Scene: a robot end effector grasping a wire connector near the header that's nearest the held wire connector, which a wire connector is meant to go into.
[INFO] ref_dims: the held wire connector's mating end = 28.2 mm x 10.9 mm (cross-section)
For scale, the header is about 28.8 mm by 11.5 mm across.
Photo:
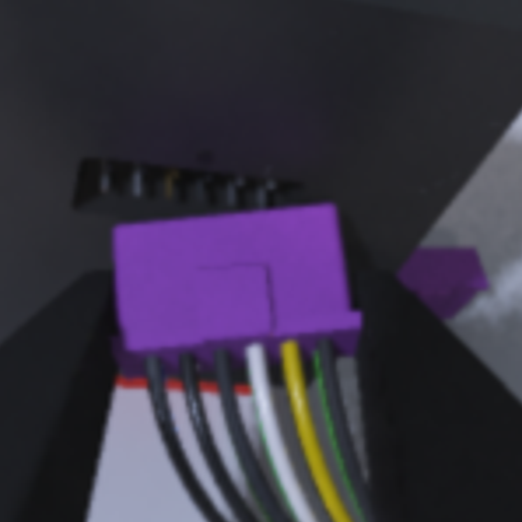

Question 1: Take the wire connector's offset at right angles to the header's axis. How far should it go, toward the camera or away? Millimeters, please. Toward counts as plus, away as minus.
+4.0 mm

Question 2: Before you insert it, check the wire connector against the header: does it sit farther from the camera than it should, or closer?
Farther

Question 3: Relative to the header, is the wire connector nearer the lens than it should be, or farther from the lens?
Farther

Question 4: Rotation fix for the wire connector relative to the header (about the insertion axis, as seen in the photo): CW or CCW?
CW

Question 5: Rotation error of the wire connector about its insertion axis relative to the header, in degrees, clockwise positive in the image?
-18

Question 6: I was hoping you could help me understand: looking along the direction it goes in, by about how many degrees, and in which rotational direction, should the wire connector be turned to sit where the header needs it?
18° clockwise

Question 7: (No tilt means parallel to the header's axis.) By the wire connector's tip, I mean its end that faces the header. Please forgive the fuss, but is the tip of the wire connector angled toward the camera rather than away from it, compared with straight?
Yes

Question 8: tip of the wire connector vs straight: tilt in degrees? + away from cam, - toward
-9°

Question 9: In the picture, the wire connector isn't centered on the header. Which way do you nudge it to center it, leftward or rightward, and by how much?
Leftward, 4.5 mm

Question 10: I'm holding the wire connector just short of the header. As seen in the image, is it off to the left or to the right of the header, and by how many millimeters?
To the right, 4.5 mm

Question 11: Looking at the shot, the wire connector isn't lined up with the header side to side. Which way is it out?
Right

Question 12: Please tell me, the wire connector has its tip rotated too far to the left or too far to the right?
Too far to the left.

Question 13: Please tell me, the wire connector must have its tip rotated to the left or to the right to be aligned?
To the right.
